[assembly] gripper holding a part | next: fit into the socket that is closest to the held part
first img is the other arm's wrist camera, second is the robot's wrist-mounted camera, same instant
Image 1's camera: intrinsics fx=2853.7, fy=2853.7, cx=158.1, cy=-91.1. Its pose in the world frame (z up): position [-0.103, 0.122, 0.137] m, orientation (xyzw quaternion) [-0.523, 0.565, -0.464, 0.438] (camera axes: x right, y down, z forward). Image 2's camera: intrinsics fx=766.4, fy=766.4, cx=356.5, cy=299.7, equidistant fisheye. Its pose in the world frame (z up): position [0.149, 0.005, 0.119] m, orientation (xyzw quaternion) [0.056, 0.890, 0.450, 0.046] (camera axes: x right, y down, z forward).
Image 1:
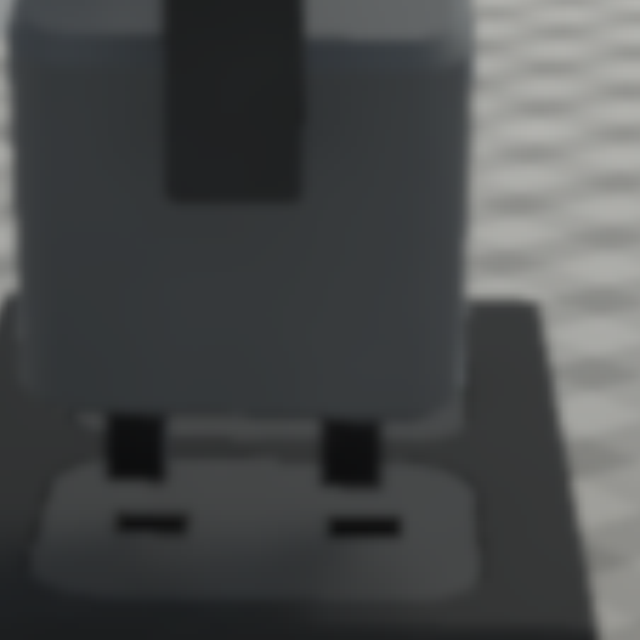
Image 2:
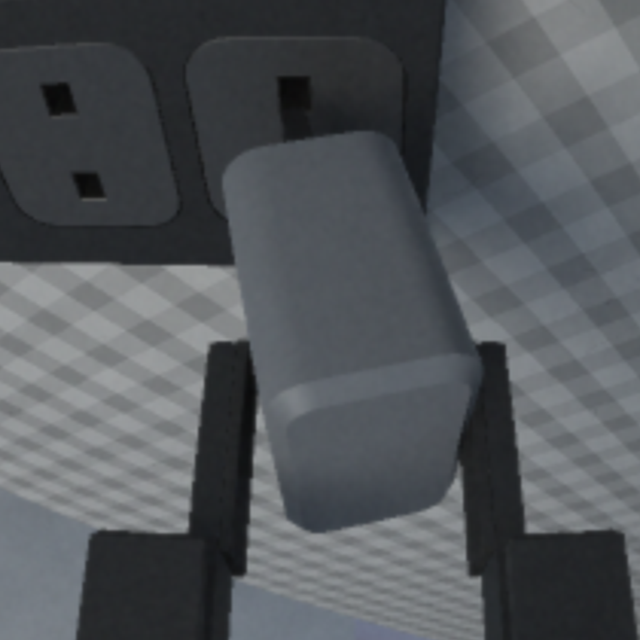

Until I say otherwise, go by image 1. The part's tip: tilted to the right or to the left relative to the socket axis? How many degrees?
0°

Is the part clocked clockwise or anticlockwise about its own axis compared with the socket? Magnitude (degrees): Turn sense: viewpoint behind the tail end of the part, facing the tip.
0°

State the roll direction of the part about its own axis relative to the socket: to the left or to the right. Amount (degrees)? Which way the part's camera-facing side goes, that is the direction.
0°

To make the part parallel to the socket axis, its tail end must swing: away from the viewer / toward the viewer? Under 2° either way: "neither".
Away
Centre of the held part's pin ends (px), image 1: (243, 476)
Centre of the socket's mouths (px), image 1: (257, 524)
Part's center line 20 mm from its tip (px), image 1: (243, 314)
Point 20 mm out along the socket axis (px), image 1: (256, 341)
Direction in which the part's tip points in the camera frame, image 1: [0.02, 0.90, 0.43]
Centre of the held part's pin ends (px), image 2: (296, 169)
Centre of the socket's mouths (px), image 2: (298, 143)
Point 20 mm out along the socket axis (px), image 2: (288, 227)
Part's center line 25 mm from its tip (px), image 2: (325, 279)
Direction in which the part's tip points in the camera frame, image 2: [-0.23, -0.78, 0.58]
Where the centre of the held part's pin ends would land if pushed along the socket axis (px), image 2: (299, 149)
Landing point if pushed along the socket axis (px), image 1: (244, 524)

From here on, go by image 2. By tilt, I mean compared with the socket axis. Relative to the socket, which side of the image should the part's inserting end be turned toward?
Right
